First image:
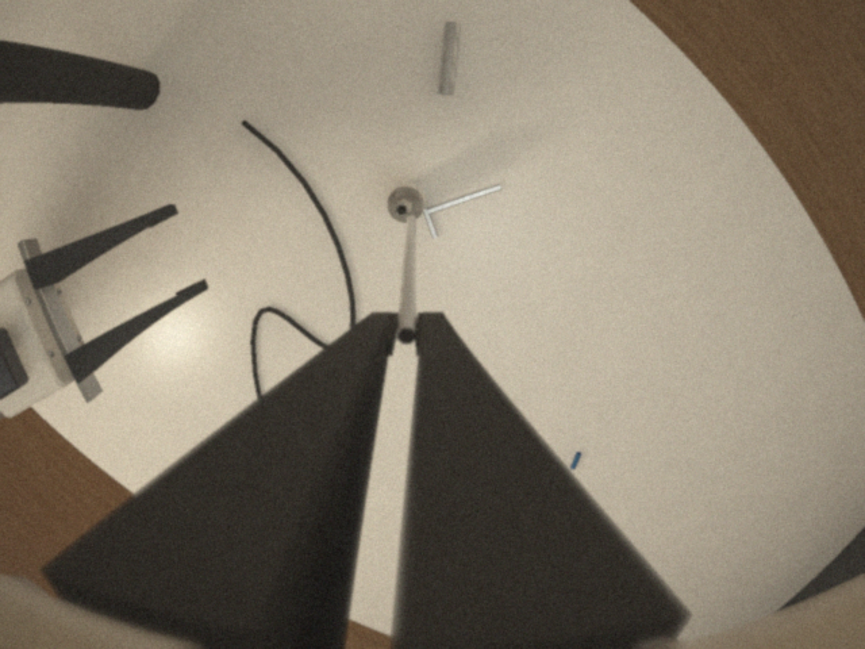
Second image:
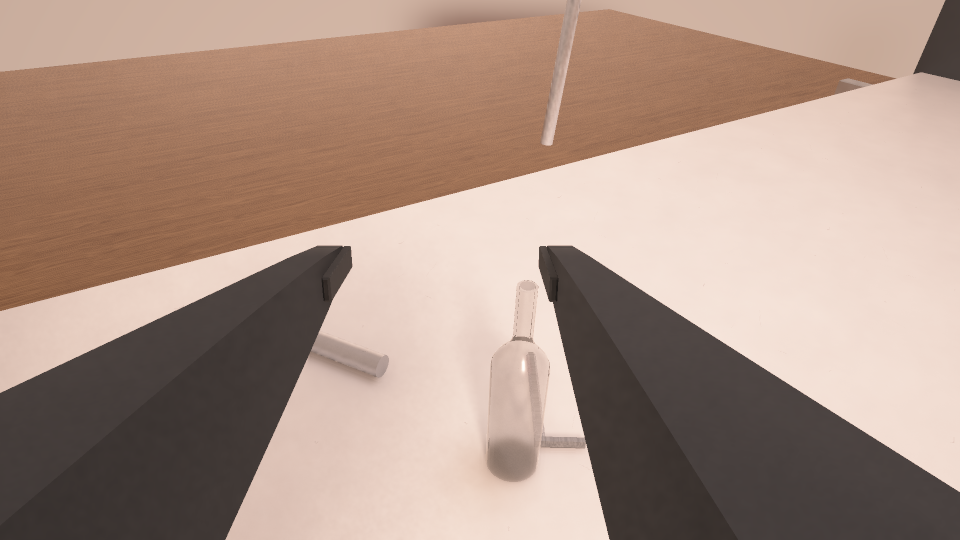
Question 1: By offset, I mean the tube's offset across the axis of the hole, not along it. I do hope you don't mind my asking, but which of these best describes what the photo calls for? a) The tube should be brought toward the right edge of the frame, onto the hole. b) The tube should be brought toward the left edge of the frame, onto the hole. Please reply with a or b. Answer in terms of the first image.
b

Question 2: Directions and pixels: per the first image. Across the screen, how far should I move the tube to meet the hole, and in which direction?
9.9 mm to the left

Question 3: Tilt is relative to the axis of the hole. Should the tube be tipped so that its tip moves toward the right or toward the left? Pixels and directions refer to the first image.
Its tip should move toward the right.

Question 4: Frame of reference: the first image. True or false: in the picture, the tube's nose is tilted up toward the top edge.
True
